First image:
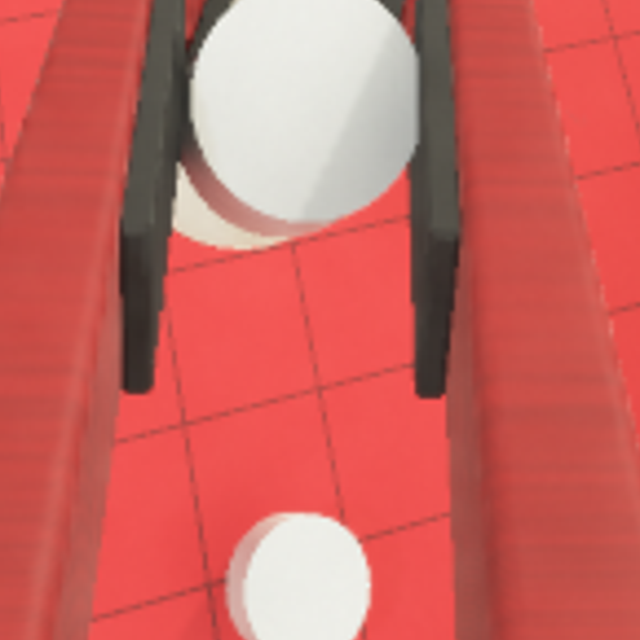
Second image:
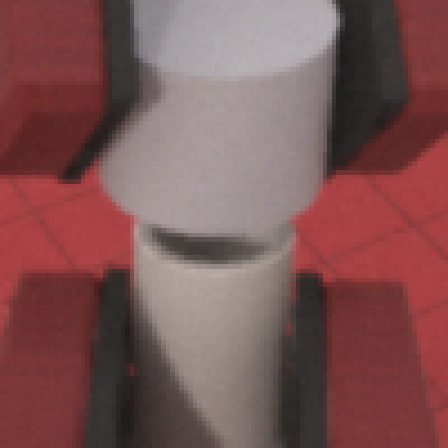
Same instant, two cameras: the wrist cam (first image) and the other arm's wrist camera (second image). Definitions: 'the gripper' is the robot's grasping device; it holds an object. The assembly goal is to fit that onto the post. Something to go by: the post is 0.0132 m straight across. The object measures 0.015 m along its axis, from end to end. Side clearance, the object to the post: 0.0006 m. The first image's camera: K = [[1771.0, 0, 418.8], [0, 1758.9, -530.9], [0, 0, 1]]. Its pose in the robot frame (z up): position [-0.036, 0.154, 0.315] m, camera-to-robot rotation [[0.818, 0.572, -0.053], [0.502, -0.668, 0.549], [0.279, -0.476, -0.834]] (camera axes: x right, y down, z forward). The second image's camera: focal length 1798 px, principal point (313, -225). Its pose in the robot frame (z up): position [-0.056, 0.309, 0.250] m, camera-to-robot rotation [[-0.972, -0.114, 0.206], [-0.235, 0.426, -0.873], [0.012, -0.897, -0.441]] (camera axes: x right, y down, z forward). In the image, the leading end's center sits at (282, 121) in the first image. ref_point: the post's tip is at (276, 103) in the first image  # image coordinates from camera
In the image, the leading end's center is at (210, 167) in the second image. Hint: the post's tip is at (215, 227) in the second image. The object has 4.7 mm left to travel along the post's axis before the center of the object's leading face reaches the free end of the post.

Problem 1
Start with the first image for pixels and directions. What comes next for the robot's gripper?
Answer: Swing the object's back end 7 degrees down in the image, pivoting on its leading end. Shift the object 1.7 mm up in the image. Then guide it straight on.
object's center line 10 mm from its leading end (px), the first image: (300, 104)
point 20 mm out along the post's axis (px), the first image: (306, 95)
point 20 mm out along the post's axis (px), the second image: (224, 4)
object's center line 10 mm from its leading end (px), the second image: (217, 63)
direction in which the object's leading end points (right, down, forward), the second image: [-0.07, 0.92, 0.40]
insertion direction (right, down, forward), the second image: [-0.05, 0.96, 0.29]
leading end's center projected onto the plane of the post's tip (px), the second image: (209, 217)
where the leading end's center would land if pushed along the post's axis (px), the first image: (276, 122)
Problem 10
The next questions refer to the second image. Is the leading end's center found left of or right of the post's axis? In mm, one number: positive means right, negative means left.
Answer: -0.5
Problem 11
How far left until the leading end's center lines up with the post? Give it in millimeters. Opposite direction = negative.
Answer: -0.5
